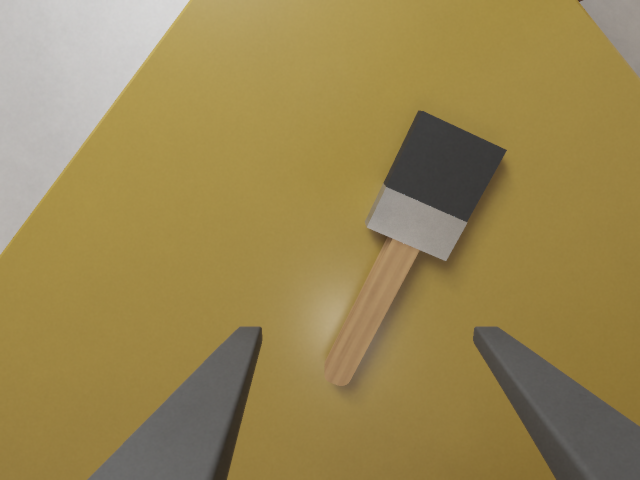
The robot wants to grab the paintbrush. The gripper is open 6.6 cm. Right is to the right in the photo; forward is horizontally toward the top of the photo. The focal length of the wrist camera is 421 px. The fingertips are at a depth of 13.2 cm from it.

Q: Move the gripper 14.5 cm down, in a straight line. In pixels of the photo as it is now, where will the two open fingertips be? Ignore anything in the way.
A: (294, 218) and (397, 218)

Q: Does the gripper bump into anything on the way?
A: Yes

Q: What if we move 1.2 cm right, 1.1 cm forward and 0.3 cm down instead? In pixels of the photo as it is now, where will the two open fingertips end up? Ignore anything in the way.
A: (299, 297) and (511, 297)

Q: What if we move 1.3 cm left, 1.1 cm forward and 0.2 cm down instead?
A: (219, 299) and (432, 299)
